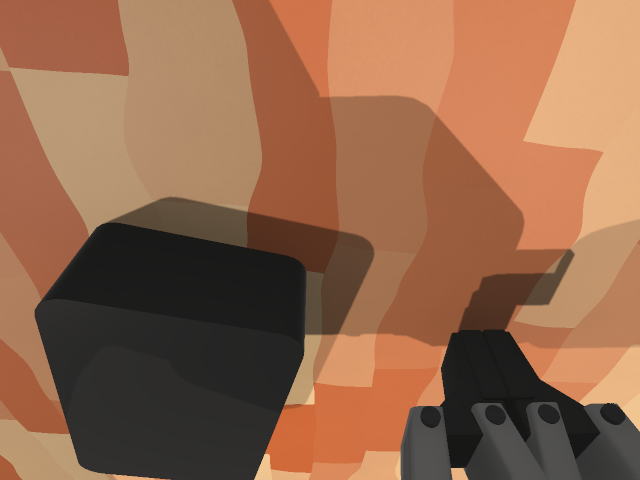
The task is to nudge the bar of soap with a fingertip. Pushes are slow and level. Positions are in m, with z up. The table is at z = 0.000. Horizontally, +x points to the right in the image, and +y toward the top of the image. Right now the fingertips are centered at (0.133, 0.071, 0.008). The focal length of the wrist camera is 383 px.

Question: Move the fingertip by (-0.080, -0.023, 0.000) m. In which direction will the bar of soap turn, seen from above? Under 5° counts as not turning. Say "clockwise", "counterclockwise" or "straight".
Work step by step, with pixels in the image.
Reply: The push goes from (473, 351) to (225, 393).
In the image, it goes mostly left.
The center of mass is at (185, 376). Projected to the push's height, it's at (189, 362).
The push's line passes below the center of mass.
Pushing left, below the center of mass, turns it clockwise.
Answer: clockwise
